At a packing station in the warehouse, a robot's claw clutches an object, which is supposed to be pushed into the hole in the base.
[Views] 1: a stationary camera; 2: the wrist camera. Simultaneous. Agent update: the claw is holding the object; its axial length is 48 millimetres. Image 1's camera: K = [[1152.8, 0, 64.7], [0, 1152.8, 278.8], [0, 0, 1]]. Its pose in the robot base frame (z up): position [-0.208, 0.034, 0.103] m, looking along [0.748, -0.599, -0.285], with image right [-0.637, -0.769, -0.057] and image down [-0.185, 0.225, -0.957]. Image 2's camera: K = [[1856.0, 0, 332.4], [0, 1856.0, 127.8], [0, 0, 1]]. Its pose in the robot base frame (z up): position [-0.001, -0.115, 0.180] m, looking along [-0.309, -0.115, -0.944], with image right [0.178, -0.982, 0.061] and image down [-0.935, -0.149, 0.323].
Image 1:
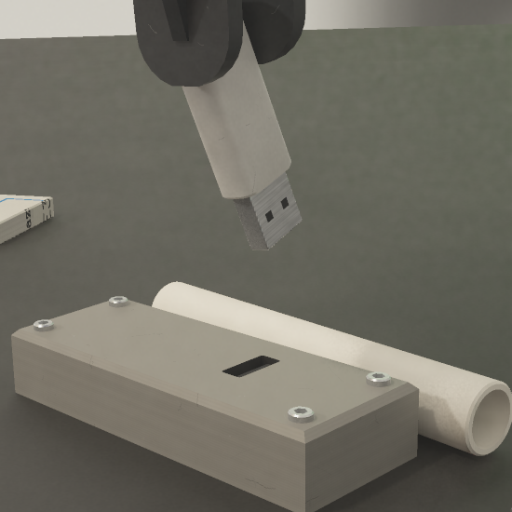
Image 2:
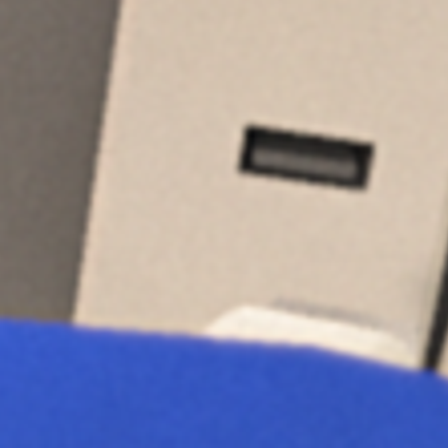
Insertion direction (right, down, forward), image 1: [0.06, 0.96, 0.29]
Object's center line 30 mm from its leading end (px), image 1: (227, 95)
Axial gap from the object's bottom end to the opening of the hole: 28 mm
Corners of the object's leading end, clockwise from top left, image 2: (276, 295), (421, 322), (413, 376), (269, 348)
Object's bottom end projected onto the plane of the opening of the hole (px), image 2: (324, 209)
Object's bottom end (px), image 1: (277, 235)
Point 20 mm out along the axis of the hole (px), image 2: (317, 239)
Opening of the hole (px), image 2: (306, 158)
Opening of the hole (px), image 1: (251, 366)
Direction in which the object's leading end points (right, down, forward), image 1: [0.37, 0.86, 0.35]
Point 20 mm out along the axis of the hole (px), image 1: (250, 272)
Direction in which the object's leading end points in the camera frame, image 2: [0.22, -0.13, 0.97]
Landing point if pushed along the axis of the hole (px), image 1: (277, 368)

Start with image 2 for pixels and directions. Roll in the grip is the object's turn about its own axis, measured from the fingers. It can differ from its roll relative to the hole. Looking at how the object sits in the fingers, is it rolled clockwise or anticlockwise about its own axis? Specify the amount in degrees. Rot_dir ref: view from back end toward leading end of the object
Clockwise, 7.8 degrees

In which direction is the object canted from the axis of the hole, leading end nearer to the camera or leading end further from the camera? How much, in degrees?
Further, 13.4 degrees

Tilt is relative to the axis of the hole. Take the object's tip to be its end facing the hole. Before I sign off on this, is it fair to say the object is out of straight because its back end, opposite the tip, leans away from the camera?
No

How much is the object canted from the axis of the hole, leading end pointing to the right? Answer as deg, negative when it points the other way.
14.3

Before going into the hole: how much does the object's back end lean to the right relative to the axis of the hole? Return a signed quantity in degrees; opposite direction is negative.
-14.3
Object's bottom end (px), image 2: (344, 335)

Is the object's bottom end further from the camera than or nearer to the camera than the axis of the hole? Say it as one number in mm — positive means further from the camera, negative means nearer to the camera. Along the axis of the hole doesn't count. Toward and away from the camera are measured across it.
5

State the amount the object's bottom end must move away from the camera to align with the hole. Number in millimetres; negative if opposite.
-5

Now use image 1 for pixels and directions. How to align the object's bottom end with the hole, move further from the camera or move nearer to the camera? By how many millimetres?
Further, 1 mm

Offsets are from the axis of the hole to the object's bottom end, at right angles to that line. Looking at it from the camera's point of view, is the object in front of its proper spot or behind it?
front
